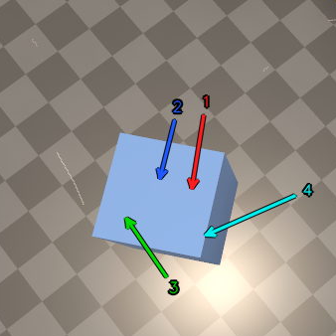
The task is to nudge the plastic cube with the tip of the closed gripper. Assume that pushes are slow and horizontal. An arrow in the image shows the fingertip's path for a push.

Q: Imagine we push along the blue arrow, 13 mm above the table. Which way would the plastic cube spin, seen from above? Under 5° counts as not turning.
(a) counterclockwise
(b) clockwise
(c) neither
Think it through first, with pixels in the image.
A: The push goes from (174, 120) to (160, 177).
In the image, it goes mostly down.
The center of mass is at (175, 205). Projected to the push's height, it's at (182, 211).
The push's line passes left of the center of mass.
Pushing down, left of the center of mass, turns it counterclockwise.
Answer: a
